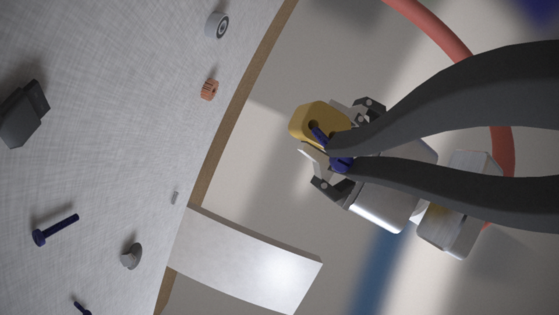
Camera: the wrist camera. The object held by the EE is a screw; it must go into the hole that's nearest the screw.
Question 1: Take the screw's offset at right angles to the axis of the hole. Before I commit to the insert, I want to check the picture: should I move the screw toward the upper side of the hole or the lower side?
Move it toward the upper side in the picture.
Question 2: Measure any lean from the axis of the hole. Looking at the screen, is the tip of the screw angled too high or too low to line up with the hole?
Too high
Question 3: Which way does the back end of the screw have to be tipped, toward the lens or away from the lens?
Away from the lens
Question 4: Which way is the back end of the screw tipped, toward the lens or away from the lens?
Toward the lens
